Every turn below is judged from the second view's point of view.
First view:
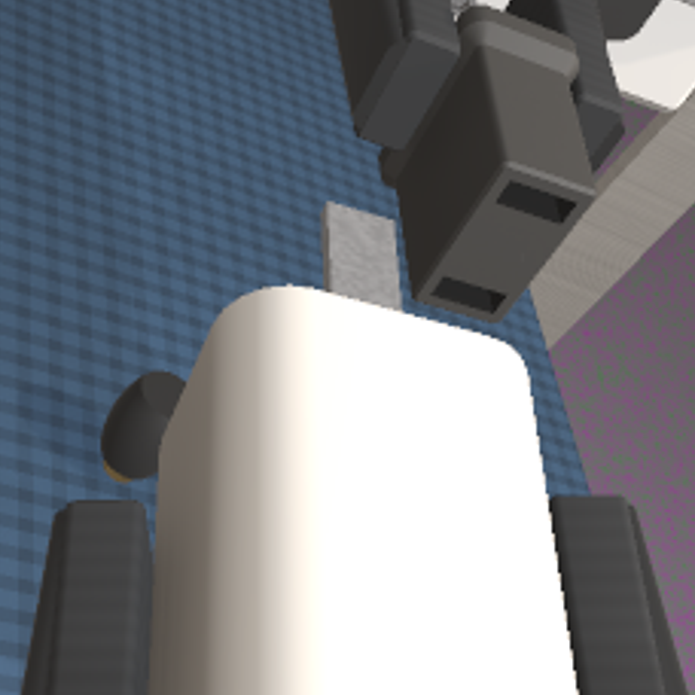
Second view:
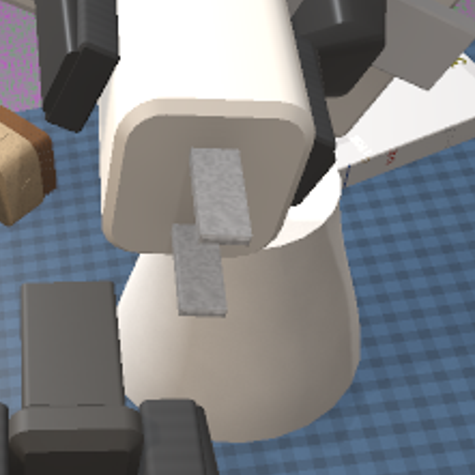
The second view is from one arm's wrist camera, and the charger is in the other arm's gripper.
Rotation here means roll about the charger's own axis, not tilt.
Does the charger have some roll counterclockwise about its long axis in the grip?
yes
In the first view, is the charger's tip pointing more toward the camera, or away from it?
away
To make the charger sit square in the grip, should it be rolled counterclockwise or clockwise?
clockwise
